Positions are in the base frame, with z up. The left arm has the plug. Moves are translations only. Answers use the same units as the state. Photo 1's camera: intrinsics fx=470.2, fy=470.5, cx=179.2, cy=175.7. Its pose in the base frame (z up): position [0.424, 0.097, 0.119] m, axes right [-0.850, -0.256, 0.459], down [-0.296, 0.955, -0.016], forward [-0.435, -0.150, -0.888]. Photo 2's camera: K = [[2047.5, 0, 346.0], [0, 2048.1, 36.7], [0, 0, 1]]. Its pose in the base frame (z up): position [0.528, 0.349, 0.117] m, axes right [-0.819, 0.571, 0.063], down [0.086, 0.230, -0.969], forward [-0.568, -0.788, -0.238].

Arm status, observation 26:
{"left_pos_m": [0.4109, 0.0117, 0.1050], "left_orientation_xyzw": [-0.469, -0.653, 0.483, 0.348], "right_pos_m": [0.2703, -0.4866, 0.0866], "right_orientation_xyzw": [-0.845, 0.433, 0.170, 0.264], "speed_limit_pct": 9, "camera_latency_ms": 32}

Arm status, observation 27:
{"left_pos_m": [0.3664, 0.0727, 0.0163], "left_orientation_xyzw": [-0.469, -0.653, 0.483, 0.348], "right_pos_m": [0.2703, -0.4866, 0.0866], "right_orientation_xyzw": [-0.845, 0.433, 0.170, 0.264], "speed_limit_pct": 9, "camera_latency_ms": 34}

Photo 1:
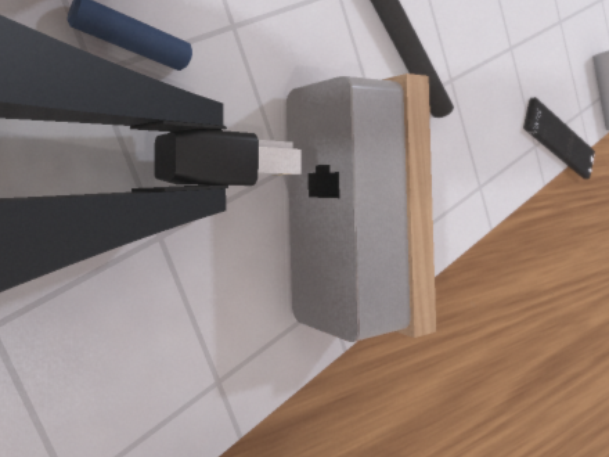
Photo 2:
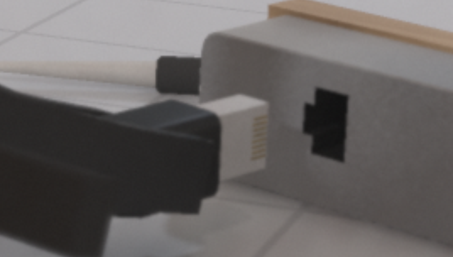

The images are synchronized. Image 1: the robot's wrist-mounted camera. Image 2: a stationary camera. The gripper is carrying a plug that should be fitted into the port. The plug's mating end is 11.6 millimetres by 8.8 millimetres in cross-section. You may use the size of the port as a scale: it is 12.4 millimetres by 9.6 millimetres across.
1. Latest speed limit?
9%
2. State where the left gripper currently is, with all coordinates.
[0.3664, 0.0727, 0.0163]
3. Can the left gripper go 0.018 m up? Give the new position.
[0.3664, 0.0727, 0.0343]
